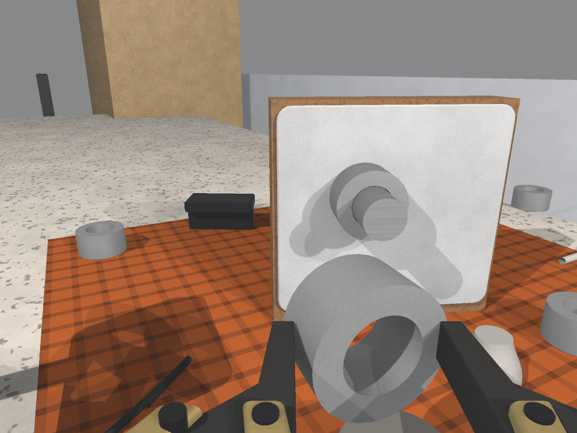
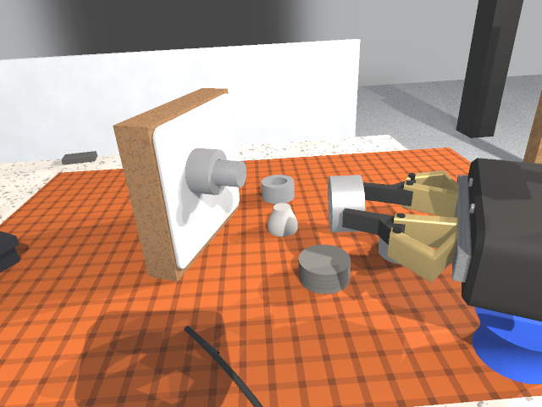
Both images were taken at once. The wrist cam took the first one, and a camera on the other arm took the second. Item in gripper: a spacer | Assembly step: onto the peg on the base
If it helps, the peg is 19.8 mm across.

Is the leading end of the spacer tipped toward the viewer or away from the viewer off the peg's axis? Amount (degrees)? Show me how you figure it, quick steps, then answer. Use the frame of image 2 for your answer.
If it were straight, the spacer would be seen about 81° from end-on
It's seen about 94° from end-on
Its rear end leans 94 - 81 = 13° away from the viewer, so its leading end points toward the viewer
Final answer: Toward, 13°
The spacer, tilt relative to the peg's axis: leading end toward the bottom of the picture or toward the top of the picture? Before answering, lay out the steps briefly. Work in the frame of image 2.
Leading end at (329, 204)
10 mm back along its center line: (345, 203)
If it were straight, that would be at (345, 205)
The difference has a component of 2.1 px toward the top of the picture
At about 1.6 px/mm, that's 2.1 / 1.6 = 1.3 mm
Its rear end leans asin(1.3 / 10) = 7° that way, so its leading end points toward the bottom of the picture
Final answer: Down
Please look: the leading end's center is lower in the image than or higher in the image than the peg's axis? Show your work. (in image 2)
Leading end at (329, 204), peg at (241, 174)
Gap along the axis ≈ 73.7 mm
Pushed straight on, it lands at (223, 193)
Its miss has a component of 20.5 px toward the bottom of the picture
Scale that way ≈ 1.38 px/mm
Offset = 20.5 / 1.38 = 14.9 mm
Final answer: Lower
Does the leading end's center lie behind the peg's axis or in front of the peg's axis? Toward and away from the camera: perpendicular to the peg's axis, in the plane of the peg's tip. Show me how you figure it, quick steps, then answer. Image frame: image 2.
Image 2: leading end at (329, 204), peg at (241, 174)
Image 1: leading end at (345, 315), peg at (385, 220)
Let g be the gap along the axis, d the offset away from image 2's camera, and s the offset downward in image 2
s ≈ 14.8 mm
In image 2 it looks 56.8 mm out along the axis: 0.93 g + 0.37 d - 0.01 s = 56.8
In image 1 it looks 11.8 mm out along the axis: 0.44 g + 0.84 d + 0.32 s = 11.8
Solving: g = 73.1 mm, d = -29.9 mm
Final answer: In front
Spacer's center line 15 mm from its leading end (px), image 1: (374, 346)
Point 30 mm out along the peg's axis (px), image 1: (410, 247)
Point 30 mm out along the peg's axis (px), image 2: (279, 177)
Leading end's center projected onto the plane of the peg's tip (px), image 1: (307, 222)
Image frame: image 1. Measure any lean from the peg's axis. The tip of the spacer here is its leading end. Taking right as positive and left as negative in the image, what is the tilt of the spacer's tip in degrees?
-15°
